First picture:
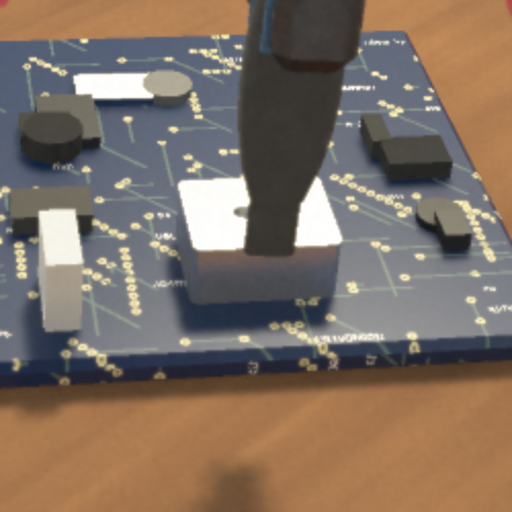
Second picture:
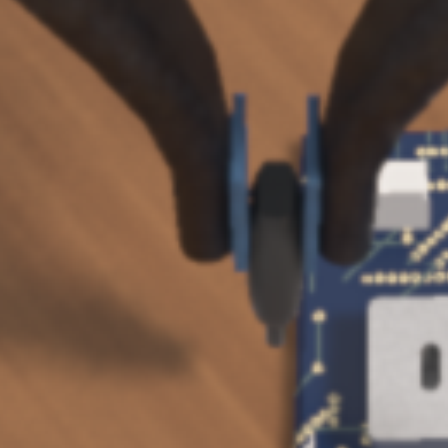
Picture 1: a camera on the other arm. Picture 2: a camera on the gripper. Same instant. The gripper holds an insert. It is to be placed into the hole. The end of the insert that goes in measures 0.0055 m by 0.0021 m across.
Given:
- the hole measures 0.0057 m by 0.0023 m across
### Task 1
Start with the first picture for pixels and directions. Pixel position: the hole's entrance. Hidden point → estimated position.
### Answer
(258, 211)
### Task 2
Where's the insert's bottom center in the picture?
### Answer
(268, 251)
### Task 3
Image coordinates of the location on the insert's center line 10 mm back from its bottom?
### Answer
(280, 165)
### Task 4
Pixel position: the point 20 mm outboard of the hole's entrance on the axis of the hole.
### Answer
(272, 59)
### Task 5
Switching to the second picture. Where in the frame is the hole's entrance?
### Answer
(430, 366)
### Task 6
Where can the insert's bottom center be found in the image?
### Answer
(275, 324)
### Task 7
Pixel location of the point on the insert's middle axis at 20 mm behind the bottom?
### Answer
(275, 248)
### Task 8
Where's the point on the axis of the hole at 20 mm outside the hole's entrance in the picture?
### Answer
(422, 285)
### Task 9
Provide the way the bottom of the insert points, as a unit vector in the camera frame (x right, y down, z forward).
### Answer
[0.00, 0.42, 0.91]
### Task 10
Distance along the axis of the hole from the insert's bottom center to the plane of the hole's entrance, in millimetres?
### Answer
7 mm
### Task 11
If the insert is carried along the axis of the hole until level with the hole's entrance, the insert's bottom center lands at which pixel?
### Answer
(282, 350)
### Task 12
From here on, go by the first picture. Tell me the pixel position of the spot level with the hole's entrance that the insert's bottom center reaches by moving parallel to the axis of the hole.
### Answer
(263, 302)
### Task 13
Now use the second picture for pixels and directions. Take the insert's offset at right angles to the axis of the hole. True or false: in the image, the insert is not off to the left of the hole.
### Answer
False
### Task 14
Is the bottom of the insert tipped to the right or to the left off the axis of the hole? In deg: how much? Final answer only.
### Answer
6° left
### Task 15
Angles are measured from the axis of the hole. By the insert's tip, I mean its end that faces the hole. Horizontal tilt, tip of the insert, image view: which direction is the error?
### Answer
Left
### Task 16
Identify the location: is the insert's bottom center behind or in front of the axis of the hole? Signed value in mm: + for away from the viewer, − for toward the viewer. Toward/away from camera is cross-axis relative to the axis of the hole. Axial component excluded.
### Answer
5
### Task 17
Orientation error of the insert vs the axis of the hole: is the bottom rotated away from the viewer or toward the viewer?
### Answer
Away
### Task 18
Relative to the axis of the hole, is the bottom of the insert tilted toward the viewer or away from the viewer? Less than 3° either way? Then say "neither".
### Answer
Away
